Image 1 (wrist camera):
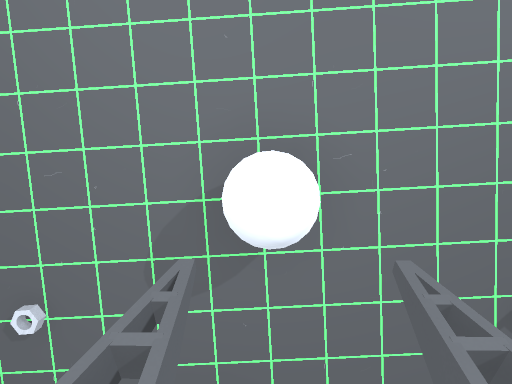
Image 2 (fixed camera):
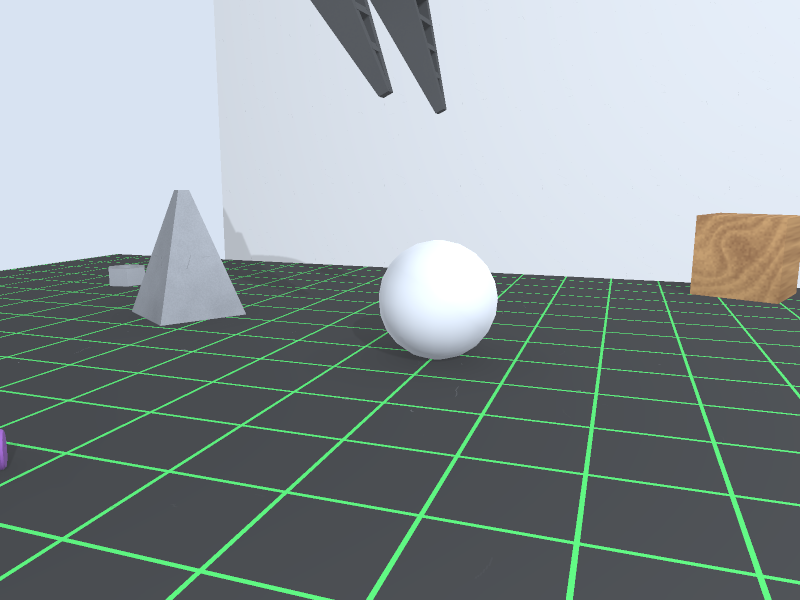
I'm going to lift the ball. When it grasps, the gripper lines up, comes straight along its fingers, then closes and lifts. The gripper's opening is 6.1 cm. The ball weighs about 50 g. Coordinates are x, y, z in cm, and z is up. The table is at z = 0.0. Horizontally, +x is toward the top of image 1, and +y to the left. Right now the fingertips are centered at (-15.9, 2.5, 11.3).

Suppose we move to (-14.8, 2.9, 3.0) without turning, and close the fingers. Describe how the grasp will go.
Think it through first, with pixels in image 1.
Open fingertips: (217, 196) and (328, 197)
Their height above the table: 3.0 cm
Way in: clear.
The fingers overlap it by 2.5 cm from their tips.
Width at the pads: 5.3 cm
Once gripped, the pads press on it about 15° from head-on.
Weight: about 50 g
Center of mass: (270, 199)
The pads can hold that.
Answer: It's held firmly, and lifts cleanly.

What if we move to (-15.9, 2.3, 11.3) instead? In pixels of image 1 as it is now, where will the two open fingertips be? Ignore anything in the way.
(202, 264) and (400, 266)

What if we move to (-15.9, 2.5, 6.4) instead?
(216, 230) and (351, 231)
